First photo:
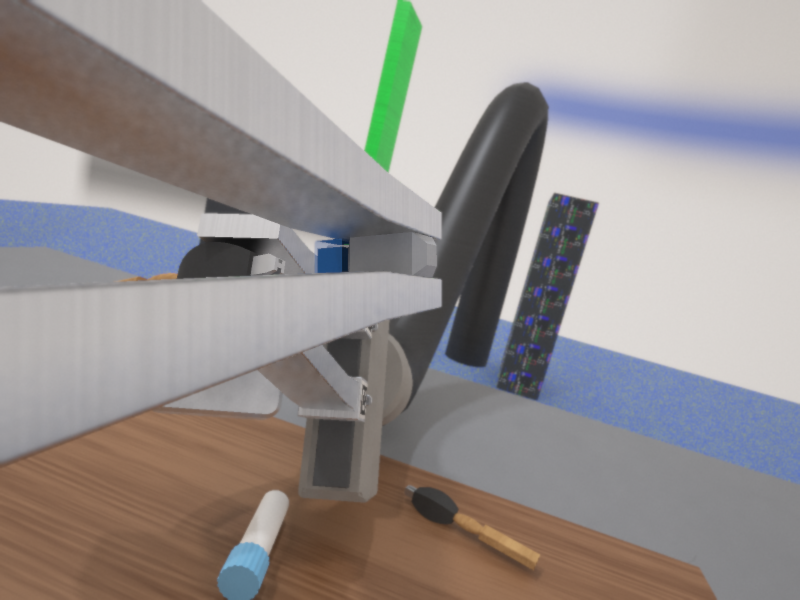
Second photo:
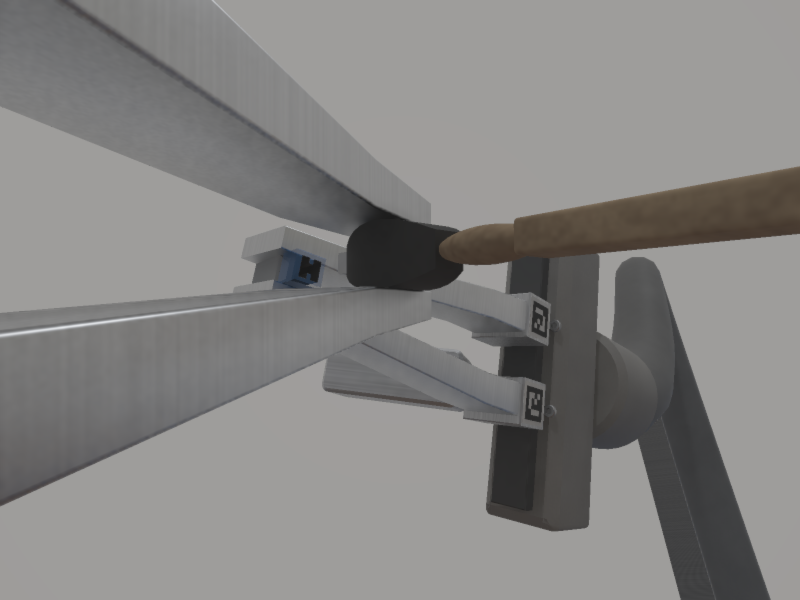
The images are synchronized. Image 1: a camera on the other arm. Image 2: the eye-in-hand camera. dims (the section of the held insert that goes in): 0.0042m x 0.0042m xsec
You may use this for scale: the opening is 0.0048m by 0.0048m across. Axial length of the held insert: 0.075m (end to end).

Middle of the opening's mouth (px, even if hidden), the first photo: (325, 261)
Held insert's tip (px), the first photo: (279, 265)
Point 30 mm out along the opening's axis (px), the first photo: (225, 267)
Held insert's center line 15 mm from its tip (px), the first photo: (231, 274)
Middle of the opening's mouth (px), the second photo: (310, 268)
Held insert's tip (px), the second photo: (343, 264)
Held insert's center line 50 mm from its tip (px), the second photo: (558, 235)
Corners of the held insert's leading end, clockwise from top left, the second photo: (337, 257), (349, 258), (349, 271), (337, 271)
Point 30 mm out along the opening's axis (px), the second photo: (396, 243)
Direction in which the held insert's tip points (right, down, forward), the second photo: [-0.63, 0.02, 0.78]
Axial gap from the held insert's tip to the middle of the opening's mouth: 11.1 mm
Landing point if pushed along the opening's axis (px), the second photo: (315, 272)
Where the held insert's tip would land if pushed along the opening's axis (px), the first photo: (320, 262)
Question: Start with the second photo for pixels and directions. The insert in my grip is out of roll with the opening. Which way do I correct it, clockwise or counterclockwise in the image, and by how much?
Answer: Clockwise, by 15°.
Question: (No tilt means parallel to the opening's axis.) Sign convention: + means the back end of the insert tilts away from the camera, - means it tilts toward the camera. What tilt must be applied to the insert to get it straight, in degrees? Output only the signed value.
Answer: +3
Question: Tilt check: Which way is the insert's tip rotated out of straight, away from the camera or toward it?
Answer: The tip is rotated 3° away from the camera.
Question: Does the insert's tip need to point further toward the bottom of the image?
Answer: Yes
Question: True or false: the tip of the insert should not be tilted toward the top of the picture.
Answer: True
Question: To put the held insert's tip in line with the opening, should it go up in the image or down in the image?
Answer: Up
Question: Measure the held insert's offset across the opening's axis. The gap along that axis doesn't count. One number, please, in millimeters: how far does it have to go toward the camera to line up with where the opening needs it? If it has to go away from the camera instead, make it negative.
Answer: +1.1 mm
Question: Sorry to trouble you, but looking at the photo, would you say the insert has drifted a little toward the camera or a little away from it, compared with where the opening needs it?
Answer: away
